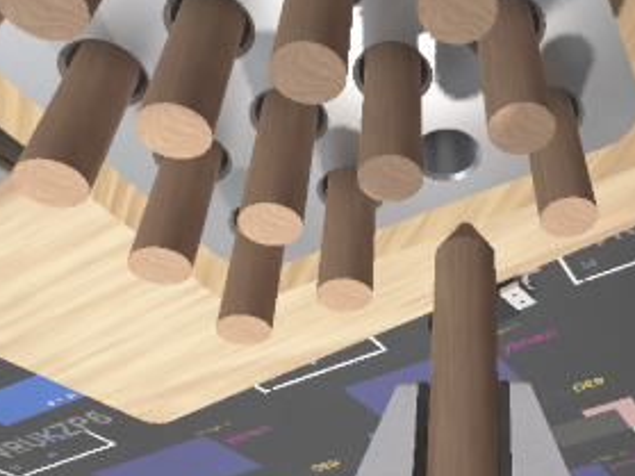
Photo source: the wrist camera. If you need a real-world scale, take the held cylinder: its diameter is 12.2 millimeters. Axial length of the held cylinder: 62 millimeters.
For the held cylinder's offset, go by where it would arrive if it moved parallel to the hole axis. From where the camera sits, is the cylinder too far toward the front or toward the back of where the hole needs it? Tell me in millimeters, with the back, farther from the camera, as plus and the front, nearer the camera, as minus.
-6.0 mm
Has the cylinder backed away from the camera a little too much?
No
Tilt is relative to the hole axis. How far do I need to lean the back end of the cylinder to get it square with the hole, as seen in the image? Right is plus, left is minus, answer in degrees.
4°
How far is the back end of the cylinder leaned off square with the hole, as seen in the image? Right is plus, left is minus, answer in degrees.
-4°
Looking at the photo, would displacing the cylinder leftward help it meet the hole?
Yes
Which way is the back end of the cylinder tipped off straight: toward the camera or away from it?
The back end is tipped away from the camera.
